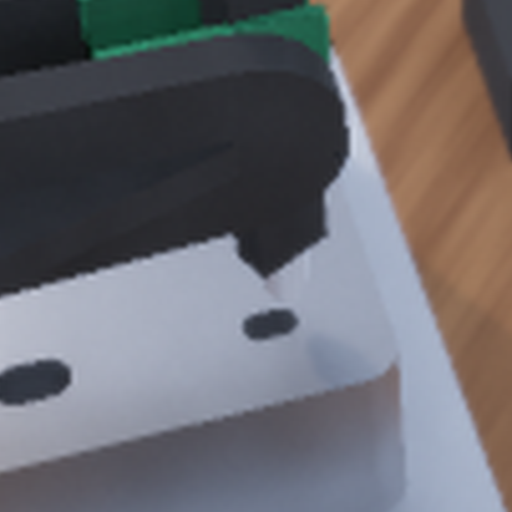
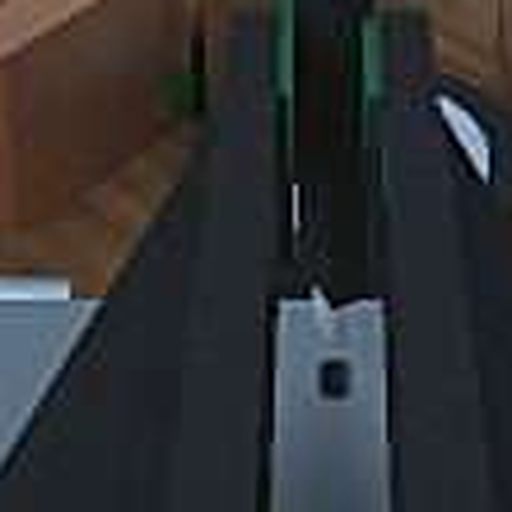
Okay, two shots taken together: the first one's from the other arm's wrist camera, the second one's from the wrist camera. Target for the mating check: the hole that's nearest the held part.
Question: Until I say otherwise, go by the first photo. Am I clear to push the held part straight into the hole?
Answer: Not yet. Twist the held part 27° clockwise, as seen from its rear end. Shift the held part 1.8 mm to the left. Then slide it straight in.
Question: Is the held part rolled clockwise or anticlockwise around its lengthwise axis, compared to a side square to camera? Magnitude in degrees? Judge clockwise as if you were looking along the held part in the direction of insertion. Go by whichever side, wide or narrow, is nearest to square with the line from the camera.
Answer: Hard to tell from this view: somewhere between 11° anticlockwise and 42° anticlockwise. I'd look again from closer, or from another side.
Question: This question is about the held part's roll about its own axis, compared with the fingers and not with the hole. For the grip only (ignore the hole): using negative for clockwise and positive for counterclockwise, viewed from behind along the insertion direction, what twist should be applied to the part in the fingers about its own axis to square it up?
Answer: -27°
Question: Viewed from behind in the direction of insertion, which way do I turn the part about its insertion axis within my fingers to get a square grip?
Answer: Clockwise
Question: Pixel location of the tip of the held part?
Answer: (289, 298)
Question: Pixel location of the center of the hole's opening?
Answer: (269, 324)
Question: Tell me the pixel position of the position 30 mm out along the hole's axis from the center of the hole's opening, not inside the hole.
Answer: (232, 52)
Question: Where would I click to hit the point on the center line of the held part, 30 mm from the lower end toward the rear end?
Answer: (254, 20)
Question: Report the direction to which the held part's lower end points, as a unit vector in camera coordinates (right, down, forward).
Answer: [0.02, 0.63, 0.78]
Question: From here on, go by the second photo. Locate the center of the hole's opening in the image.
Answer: (335, 378)
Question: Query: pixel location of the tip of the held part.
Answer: (332, 340)
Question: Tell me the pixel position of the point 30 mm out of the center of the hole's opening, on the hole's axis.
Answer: (335, 74)
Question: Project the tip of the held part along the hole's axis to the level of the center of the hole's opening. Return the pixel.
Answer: (332, 362)
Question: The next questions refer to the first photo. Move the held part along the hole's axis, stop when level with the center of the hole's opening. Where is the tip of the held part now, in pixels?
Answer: (292, 317)
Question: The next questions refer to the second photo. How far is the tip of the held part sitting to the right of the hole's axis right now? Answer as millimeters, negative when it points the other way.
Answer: -0.2
